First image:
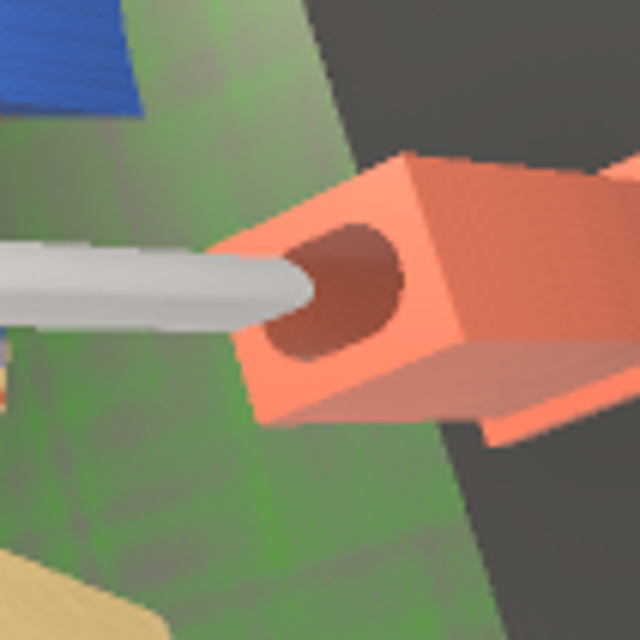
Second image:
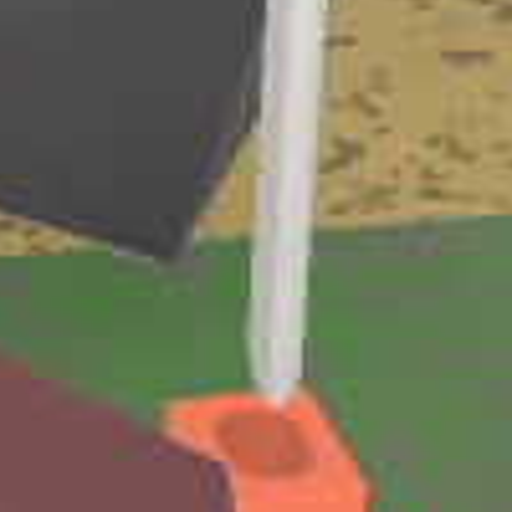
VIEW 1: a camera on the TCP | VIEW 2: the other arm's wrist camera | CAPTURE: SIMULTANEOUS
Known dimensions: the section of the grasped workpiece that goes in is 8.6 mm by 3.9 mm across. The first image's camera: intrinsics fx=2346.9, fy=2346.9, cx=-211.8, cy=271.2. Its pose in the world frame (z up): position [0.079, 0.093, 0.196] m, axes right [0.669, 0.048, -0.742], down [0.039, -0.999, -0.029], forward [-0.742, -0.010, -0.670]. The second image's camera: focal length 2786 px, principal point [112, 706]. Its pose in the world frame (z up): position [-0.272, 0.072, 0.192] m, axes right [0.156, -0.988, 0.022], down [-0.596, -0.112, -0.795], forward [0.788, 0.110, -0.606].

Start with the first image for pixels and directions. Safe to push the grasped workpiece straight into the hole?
Yes. It's lined up and straight, so guide it straight in.
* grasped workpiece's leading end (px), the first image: [286, 296]
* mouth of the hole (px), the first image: [328, 292]
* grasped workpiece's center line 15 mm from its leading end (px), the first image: [162, 291]
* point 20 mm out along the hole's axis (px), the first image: [166, 286]
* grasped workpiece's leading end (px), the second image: [272, 394]
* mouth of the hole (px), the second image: [264, 443]
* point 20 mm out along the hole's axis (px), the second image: [276, 269]
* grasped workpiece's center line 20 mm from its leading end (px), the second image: [283, 215]
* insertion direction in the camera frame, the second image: [-0.02, 0.80, 0.61]
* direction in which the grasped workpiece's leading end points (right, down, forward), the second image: [-0.02, 0.80, 0.60]
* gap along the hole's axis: 5.7 mm
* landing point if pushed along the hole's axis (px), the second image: [268, 442]
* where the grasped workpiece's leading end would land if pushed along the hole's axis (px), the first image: [330, 298]
